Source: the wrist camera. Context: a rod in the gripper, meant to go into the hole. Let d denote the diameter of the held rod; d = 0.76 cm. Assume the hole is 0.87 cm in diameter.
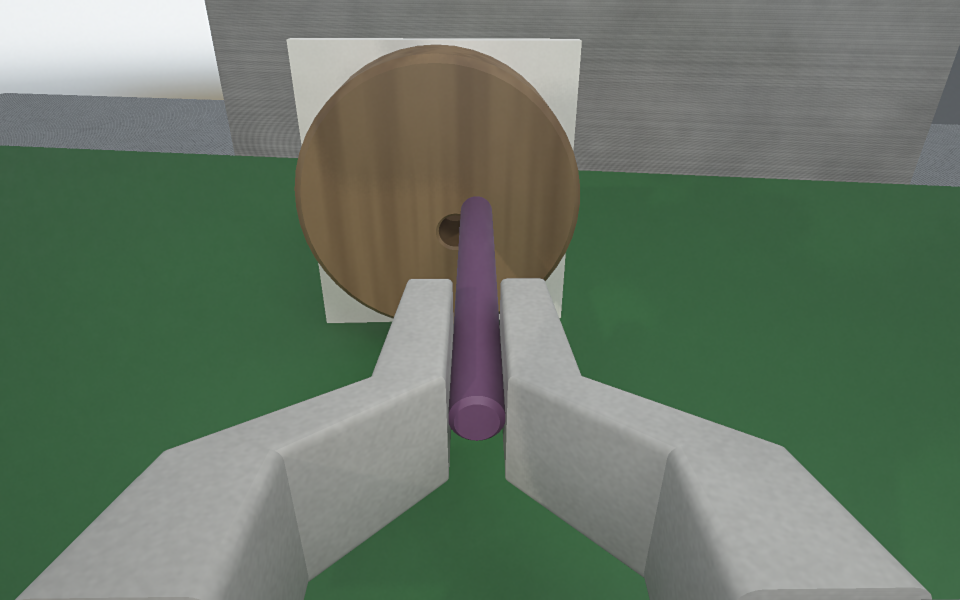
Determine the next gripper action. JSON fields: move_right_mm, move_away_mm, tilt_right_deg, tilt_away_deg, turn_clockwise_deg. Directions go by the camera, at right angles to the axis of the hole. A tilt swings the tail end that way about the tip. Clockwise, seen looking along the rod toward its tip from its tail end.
{"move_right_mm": -5.6, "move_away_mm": 7.7, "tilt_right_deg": 2, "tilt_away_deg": 0, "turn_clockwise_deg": 0}
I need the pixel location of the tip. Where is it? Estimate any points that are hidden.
[476, 210]
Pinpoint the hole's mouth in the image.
[455, 232]
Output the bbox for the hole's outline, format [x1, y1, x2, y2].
[438, 216, 472, 247]
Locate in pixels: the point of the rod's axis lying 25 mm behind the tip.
[476, 252]
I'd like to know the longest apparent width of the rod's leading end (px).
25
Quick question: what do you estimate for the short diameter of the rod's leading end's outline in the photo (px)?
23
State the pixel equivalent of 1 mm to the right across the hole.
3.9
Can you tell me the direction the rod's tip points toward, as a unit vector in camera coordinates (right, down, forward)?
[-0.02, -0.49, 0.87]
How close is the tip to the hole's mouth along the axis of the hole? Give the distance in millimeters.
5 mm
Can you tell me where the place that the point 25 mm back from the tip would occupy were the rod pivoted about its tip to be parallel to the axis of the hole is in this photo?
[481, 252]
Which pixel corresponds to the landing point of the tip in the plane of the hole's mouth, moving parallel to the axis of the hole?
[475, 202]
